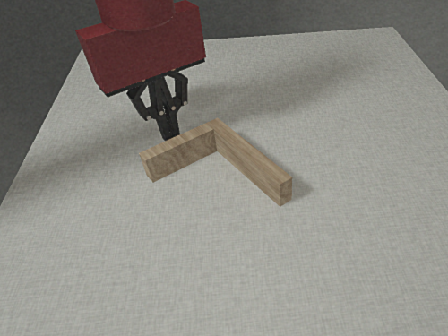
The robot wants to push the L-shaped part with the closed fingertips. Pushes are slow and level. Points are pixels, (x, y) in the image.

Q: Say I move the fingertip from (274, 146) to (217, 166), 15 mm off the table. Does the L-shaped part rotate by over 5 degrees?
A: Yes.
